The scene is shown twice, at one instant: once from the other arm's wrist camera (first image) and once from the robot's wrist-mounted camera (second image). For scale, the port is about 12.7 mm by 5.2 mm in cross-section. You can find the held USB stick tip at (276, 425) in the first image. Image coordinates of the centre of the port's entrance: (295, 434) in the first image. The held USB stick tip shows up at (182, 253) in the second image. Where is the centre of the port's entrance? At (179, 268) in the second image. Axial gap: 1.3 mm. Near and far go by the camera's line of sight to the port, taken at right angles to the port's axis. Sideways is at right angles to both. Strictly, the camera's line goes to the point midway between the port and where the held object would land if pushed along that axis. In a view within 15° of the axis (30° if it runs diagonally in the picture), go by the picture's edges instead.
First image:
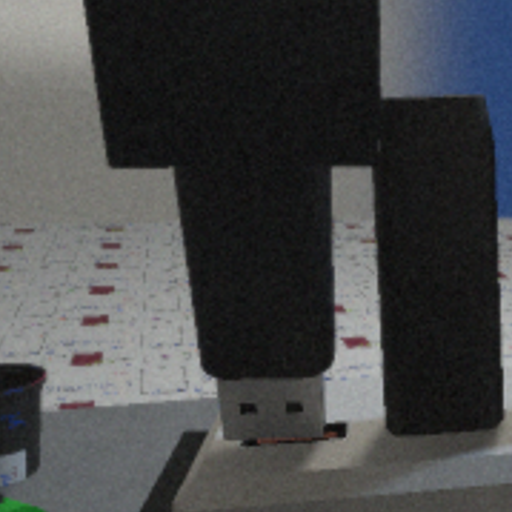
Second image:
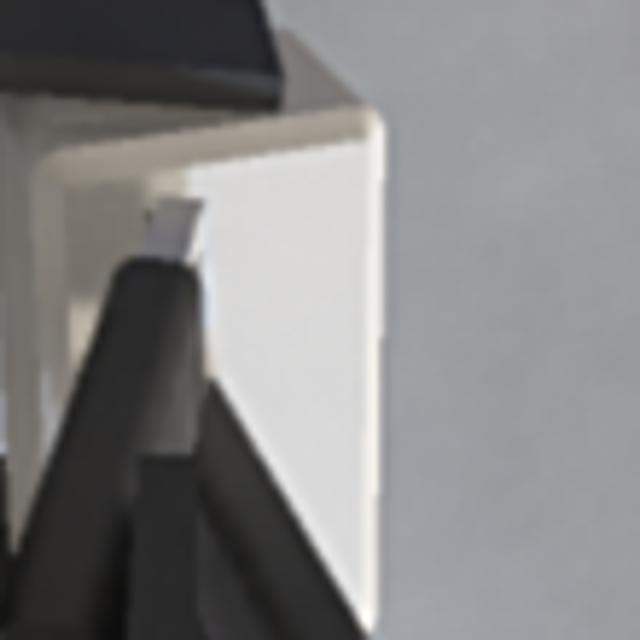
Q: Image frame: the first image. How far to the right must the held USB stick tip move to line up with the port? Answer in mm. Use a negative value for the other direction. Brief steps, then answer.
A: Tip at (276, 425), port at (295, 434)
Gap along the axis ≈ 1.3 mm
Pushed straight in, it lands at (276, 435)
Its miss has a component of 18.9 px to the left
Scale that way ≈ 8.37 px/mm
Offset = 18.9 / 8.37 = 2.3 mm
Answer: 2.3
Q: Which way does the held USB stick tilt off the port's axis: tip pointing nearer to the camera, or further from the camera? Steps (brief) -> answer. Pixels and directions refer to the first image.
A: If it were straight, the held USB stick would be seen about 68° from end-on
It's seen about 41° from end-on
Its back end leans 68 - 41 = 27° nearer to the camera, so its tip points further from the camera
Answer: Further
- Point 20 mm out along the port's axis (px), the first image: (285, 277)
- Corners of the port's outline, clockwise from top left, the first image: (246, 430), (348, 421), (346, 438), (239, 447)
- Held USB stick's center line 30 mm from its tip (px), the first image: (259, 232)
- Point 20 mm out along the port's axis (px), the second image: (251, 384)
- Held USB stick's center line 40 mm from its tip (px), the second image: (92, 559)
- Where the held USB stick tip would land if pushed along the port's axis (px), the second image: (178, 246)
